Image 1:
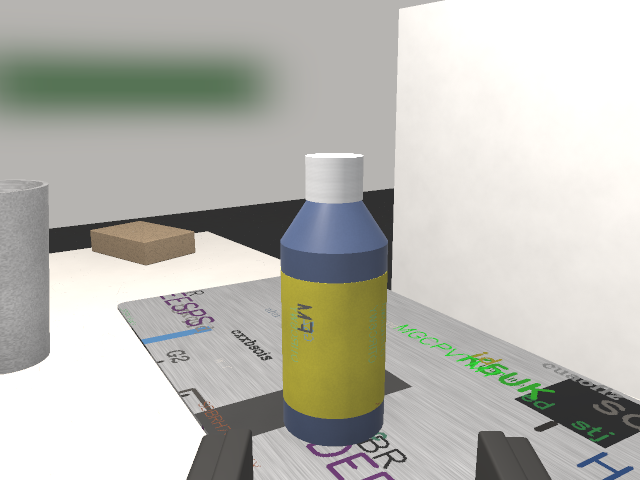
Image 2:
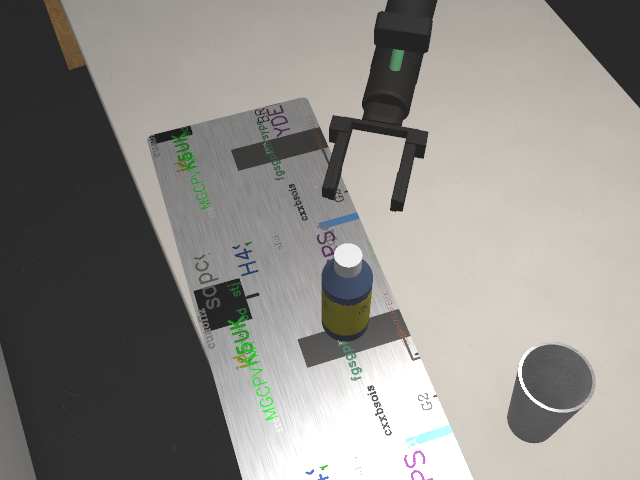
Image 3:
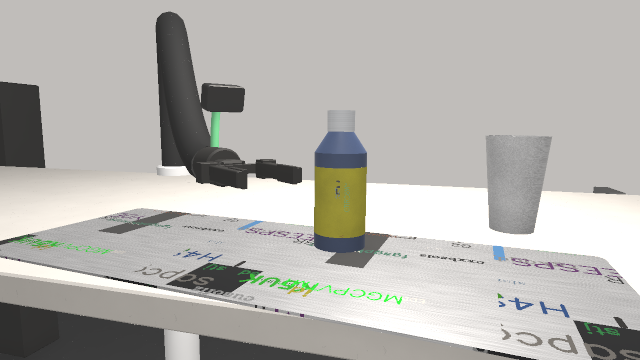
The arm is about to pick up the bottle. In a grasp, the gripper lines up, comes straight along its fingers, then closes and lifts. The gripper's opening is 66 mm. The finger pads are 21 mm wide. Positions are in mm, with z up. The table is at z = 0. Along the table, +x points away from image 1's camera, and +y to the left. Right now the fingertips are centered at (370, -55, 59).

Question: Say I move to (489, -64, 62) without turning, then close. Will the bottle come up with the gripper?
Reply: No
